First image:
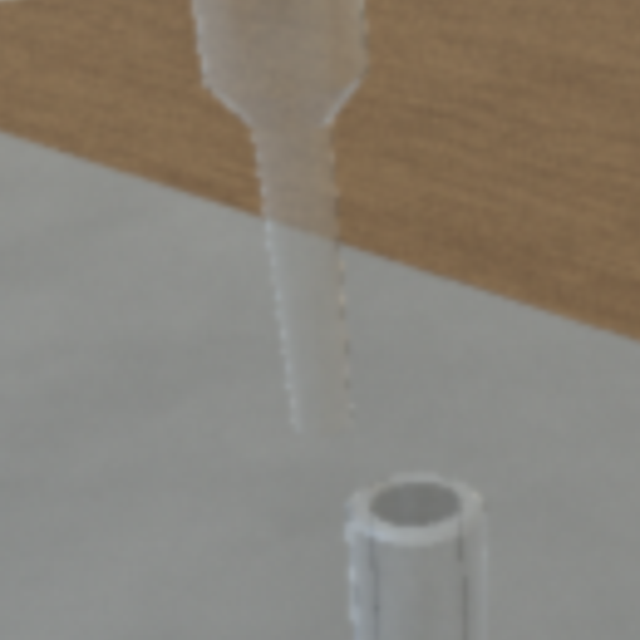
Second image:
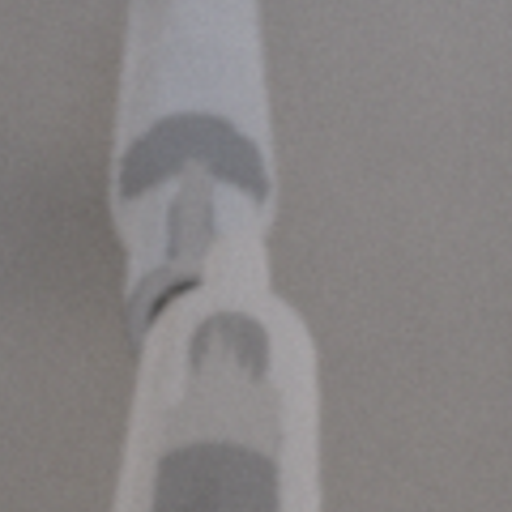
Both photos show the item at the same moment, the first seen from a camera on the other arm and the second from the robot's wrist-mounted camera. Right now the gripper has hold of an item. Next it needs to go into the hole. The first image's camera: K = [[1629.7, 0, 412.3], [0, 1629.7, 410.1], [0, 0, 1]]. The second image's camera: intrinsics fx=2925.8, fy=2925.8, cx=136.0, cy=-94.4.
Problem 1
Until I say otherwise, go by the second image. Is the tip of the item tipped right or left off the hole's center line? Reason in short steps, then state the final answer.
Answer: Tip at [237, 259]
30 mm back along its center line: [226, 394]
If it were straight, that would be at [245, 410]
The difference has a component of 18.1 px left
At about 17.64 px/mm, that's 18.1 / 17.64 = 1.0 mm
Its rear end leans asin(1.0 / 30) = 2° that way, so its tip points right
Answer: right
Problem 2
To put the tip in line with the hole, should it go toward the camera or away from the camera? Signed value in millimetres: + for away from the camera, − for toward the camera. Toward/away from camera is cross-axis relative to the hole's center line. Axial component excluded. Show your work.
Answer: The second image: tip at [237, 259], hole at [192, 325]
The first image: tip at [323, 423], hole at [415, 504]
Let g be the gap along the axis, d the offset away from the second image's camera, and s the offset to the right in the second image
s ≈ 3.1 mm
In the second image it looks -4.4 mm out along the axis: 0.3 g + 0.95 d - 0.02 s = -4.4
In the first image it looks 5.8 mm out along the axis: 0.88 g + 0.01 d + 0.48 s = 5.8
Solving: g = 5.0 mm, d = -6.1 mm
Answer: 6.1
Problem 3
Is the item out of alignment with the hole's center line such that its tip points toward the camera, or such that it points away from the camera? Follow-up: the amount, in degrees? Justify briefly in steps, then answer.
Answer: Tip at [237, 259]
30 mm back along its center line: [226, 394]
If it were straight, that would be at [245, 410]
The difference has a component of 15.7 px toward the camera
At about 16.89 px/mm, that's 15.7 / 16.89 = 0.9 mm
Its rear end leans asin(0.9 / 30) = 2° that way, so its tip points away from the camera
Answer: 2° away
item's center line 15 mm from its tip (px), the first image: [301, 218]
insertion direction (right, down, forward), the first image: [0.04, 0.90, 0.43]
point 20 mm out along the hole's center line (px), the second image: [192, 424]
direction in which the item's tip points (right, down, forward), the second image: [0.05, -0.14, 0.99]
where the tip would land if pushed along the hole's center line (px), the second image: [236, 239]
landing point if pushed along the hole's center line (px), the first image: [327, 486]
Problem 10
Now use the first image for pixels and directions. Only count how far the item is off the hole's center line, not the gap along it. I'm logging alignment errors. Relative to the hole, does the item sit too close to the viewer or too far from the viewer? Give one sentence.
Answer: It sits too far from the viewer.
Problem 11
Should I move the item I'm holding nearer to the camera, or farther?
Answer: I should move it nearer.
